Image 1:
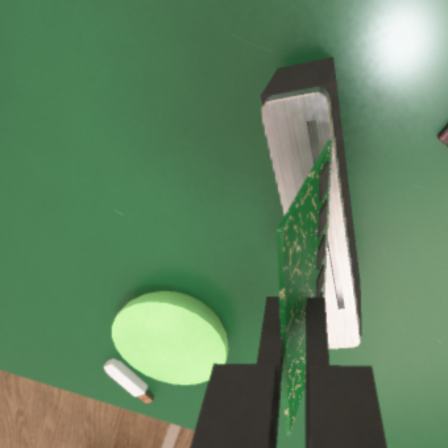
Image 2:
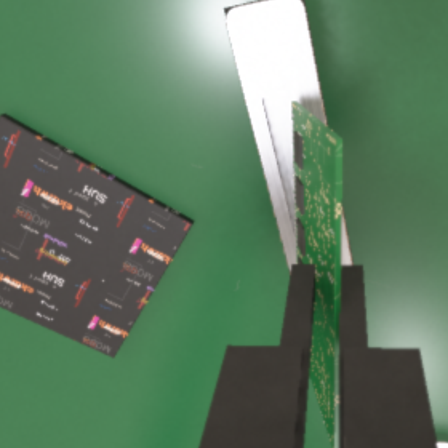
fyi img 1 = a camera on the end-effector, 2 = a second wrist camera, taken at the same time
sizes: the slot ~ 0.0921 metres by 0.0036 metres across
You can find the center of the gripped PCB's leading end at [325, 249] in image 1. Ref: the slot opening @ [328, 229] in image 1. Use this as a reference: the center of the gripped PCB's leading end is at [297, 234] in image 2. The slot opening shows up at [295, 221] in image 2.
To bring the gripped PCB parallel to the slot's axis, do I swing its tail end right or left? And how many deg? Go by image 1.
right, 9°

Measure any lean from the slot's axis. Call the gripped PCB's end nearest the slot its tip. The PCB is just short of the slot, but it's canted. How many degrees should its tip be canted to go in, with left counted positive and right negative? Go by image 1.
+9°

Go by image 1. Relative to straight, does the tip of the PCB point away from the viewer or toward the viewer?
toward

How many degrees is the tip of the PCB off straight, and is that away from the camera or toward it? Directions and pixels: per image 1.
2°, toward the camera

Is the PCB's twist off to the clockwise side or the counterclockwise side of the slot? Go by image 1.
clockwise
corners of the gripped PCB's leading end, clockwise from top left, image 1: [328, 146], [332, 146], [323, 324], [320, 324]
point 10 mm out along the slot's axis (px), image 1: [327, 240]
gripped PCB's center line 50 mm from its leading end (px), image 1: [294, 329]
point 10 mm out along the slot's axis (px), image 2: [295, 231]
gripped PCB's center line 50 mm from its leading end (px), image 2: [327, 298]
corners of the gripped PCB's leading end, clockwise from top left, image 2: [291, 108], [296, 108], [302, 335], [298, 335]
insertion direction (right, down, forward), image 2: [-0.06, -0.49, 0.87]
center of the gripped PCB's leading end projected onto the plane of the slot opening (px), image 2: [297, 218]
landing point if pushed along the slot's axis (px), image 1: [327, 231]
